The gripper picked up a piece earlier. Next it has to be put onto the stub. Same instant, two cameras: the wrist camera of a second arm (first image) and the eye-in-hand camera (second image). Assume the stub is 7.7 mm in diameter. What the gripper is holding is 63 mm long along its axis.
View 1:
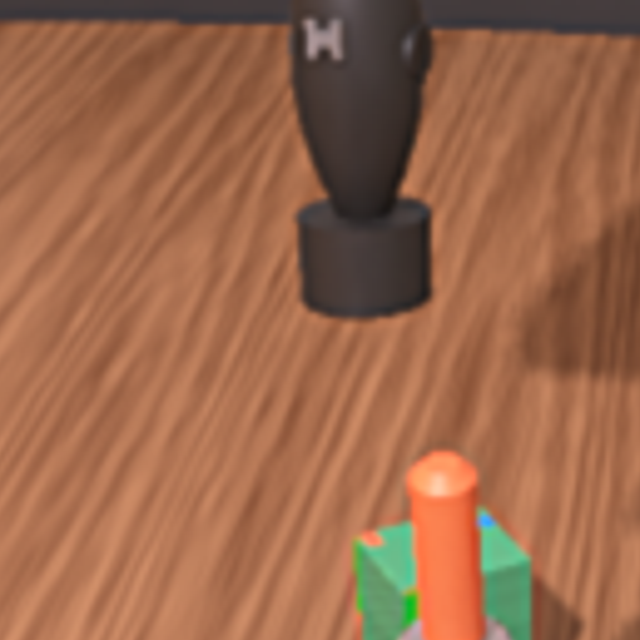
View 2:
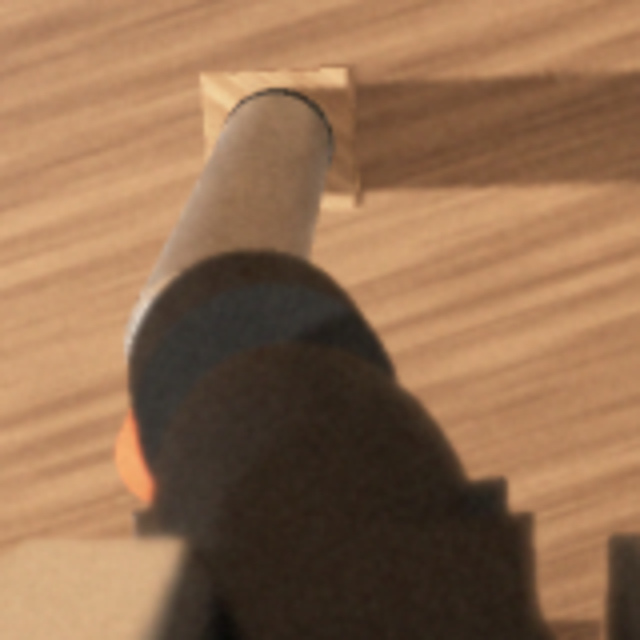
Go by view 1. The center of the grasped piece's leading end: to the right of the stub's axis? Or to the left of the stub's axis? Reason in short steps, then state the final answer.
Leading end at [366, 298], stub at [442, 463]
Gap along the axis ≈ 15.0 mm
Pushed straight on, it lands at [375, 408]
Its miss has a component of 62.0 px left
Scale that way ≈ 8.68 px/mm
Offset = 62.0 / 8.68 = 7.1 mm
=> Left

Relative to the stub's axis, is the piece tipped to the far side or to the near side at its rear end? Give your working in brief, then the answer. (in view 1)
Leading end at [366, 298]
30 mm back along its center line: [357, 40]
If it were straight, that would be at [348, 56]
The difference has a component of 20.8 px to the far side
At about 3.62 px/mm, that's 20.8 / 3.62 = 5.7 mm
Its rear end leans asin(5.7 / 30) = 11° that way, so its leading end points to the near side
=> Far side

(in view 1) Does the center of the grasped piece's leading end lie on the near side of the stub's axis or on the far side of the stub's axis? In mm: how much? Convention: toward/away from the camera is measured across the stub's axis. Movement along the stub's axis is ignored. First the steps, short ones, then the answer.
View 1: leading end at [366, 298], stub at [442, 463]
View 2: leading end at [250, 368], stub at [166, 464]
Let g be the gap along the axis, d the offset away from view 1's camera, and s the offset to the right in view 1
s ≈ -7.1 mm
In view 1 it looks 19.3 mm out along the axis: 0.82 g + 0.57 d + 0.01 s = 19.3
In view 2 it looks -7.1 mm out along the axis: 0.38 g - 0.69 d + 0.62 s = -7.1
Solving: g = 15.1 mm, d = 12.2 mm
=> Far side, 12.2 mm

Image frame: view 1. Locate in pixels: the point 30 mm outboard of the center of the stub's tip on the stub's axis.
[427, 229]

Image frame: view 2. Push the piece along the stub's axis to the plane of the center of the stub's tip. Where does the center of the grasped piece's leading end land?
[269, 298]

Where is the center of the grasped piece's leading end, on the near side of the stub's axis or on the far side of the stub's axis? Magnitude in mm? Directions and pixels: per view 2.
Near side, 13.8 mm

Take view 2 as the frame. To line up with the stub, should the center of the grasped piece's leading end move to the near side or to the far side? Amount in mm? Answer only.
Far side, 13.8 mm
